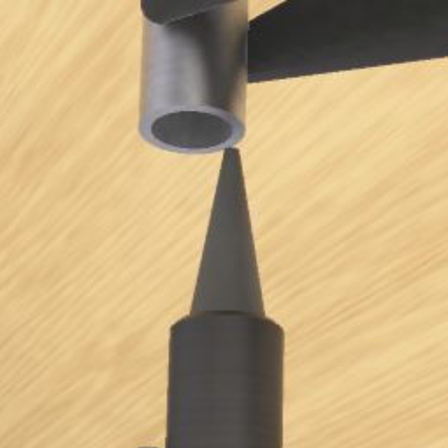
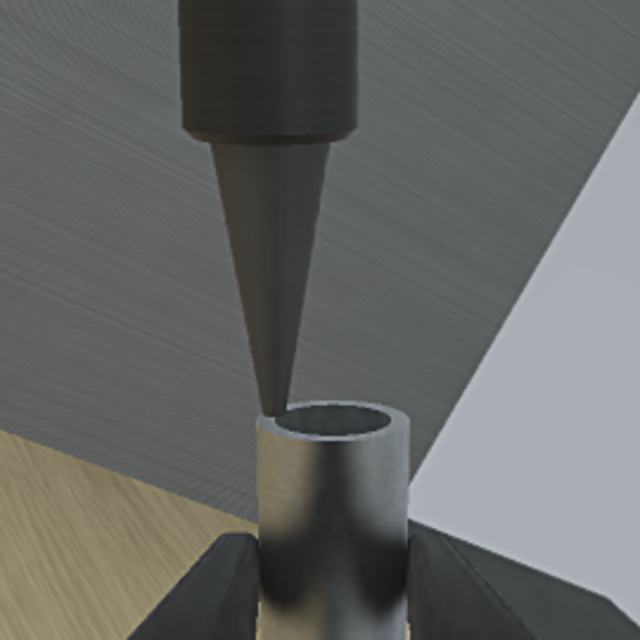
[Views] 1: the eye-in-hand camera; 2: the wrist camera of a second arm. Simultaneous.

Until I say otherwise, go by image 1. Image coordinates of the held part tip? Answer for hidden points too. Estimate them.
x=231, y=150
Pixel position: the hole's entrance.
x=191, y=130
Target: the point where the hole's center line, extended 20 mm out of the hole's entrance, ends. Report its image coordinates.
x=187, y=260
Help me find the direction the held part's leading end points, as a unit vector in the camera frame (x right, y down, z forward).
[0.03, -0.99, 0.17]
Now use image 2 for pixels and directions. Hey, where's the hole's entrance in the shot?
x=333, y=419
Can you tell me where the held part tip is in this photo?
x=274, y=414
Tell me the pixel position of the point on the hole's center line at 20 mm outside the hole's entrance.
x=333, y=224
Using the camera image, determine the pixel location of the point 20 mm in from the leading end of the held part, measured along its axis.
x=271, y=214
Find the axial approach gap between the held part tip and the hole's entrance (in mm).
1.5
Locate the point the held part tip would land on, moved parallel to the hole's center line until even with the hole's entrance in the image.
x=274, y=428
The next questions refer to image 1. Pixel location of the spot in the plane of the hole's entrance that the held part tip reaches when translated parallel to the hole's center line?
x=232, y=141
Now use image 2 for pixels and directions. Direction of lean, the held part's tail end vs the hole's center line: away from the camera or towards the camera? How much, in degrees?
0°
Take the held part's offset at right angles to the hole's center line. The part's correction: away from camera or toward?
Away from the camera.
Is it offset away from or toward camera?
Toward
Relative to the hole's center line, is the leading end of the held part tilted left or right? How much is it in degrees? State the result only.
0°
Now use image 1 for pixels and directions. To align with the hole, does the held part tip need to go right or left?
left
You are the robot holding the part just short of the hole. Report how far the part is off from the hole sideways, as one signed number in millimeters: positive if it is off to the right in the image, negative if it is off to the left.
+6.1 mm
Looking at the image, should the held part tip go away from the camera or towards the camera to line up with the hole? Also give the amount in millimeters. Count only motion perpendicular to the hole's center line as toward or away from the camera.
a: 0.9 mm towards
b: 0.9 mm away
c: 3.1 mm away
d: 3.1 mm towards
d
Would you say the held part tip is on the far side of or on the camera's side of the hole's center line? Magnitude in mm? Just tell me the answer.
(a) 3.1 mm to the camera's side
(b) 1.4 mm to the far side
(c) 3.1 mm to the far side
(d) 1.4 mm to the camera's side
c
